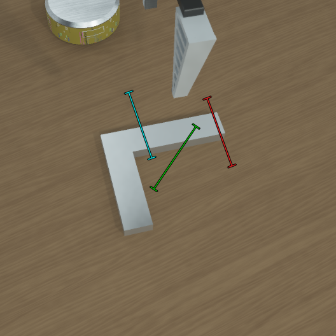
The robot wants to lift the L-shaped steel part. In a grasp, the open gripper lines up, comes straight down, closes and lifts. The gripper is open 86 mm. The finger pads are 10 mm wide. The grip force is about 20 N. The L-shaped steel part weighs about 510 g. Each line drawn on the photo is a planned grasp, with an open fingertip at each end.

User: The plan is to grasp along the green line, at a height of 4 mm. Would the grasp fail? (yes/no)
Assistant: yes
